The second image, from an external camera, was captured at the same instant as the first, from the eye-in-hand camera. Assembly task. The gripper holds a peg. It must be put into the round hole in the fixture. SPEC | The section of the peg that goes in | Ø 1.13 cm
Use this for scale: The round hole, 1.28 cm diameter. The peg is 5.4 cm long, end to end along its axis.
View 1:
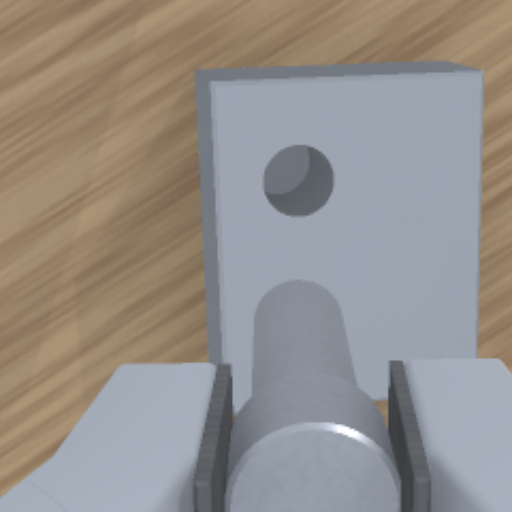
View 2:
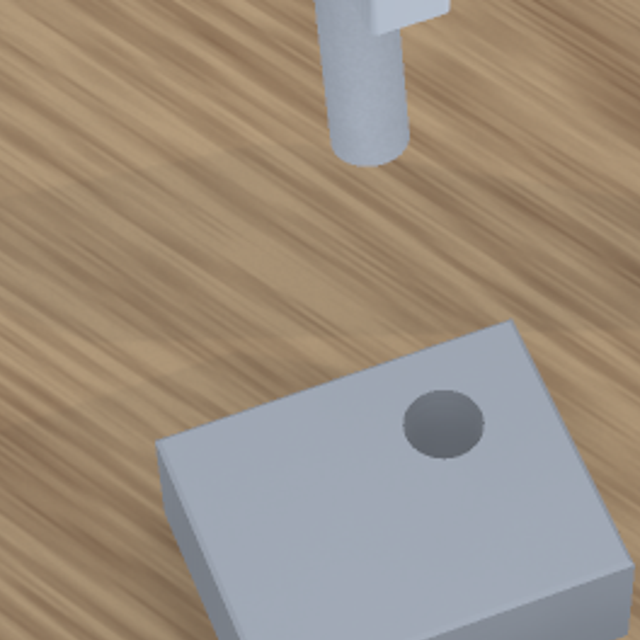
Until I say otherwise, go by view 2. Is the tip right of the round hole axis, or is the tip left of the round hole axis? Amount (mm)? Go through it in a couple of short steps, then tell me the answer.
Tip at (370, 145), round hole at (443, 424)
Gap along the axis ≈ 60.5 mm
Pushed straight in, it lands at (377, 375)
Its miss has a component of 65.7 px left
Scale that way ≈ 6.35 px/mm
Offset = 65.7 / 6.35 = 10.3 mm
Answer: 10.3 mm left

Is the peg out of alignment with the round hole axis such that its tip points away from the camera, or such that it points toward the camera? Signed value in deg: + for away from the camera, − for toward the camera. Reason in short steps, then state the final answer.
If it were straight, the peg would be seen about 37° from end-on
It's seen about 46° from end-on
Its tail end leans 46 - 37 = 9° away from the camera, so its tip points toward the camera
Answer: -9

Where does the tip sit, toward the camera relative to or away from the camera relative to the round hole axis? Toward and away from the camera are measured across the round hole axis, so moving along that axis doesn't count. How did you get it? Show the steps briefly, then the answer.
View 2: tip at (370, 145), round hole at (443, 424)
View 1: tip at (298, 319), round hole at (298, 181)
Let g be the gap along the axis, d the offset away from view 2's camera, and s the offset to the right in view 2
s ≈ -10.3 mm
In view 2 it looks 39.8 mm out along the axis: 0.53 g + 0.85 d + 0.02 s = 39.8
In view 1 it looks 11.7 mm out along the axis: 0.26 g - 0.89 d - 0.38 s = 11.7
Solving: g = 61.0 mm, d = 9.1 mm
Answer: away

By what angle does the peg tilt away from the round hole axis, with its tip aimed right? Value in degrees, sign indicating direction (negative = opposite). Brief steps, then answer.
Tip at (370, 145)
20 mm back along its center line: (359, 40)
If it were straight, that would be at (368, 57)
The difference has a component of 8.4 px left
At about 7.24 px/mm, that's 8.4 / 7.24 = 1.2 mm
Its tail end leans asin(1.2 / 20) = 3° that way, so its tip points right
Answer: +3

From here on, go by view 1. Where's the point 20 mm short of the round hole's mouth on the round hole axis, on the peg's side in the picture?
(323, 203)

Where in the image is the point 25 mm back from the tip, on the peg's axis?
(304, 387)

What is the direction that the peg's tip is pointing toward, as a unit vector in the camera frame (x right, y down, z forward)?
[-0.05, -0.30, 0.95]

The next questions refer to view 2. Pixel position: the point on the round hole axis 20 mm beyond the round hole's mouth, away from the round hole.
(443, 354)

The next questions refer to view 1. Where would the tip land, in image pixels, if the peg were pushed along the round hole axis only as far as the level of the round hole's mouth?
(230, 220)
